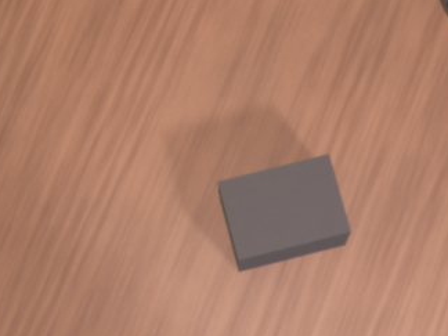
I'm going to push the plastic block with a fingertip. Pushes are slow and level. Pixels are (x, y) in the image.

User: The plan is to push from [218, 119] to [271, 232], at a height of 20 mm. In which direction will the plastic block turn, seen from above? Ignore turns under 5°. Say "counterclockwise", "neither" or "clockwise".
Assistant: counterclockwise
